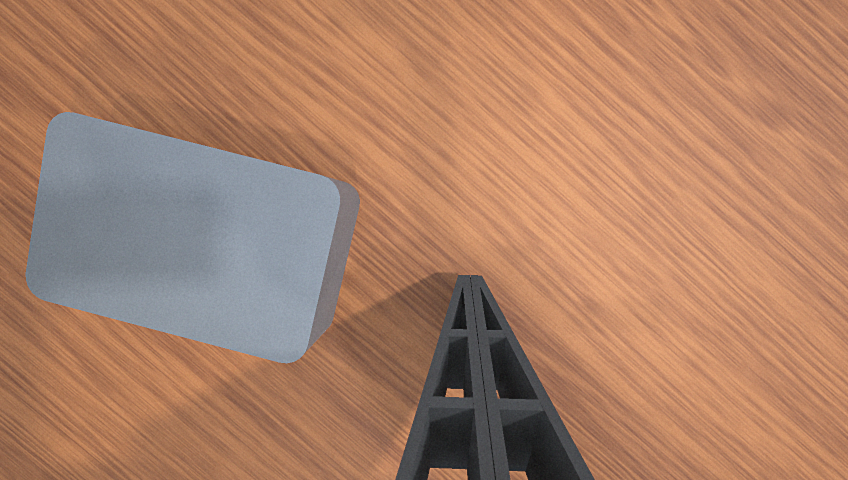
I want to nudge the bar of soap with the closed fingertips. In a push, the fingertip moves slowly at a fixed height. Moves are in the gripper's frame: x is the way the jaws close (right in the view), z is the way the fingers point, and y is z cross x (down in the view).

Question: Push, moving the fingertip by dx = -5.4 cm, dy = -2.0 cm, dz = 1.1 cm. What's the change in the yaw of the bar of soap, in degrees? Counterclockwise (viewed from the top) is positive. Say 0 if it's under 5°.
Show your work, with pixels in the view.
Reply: The push goes from (468, 295) to (304, 221).
In the view, it goes mostly left.
The center of mass is at (206, 236). Projected to the push's height, it's at (220, 234).
The push's line passes above the center of mass.
Pushing left, above the center of mass, turns it counterclockwise.
Answer: 8
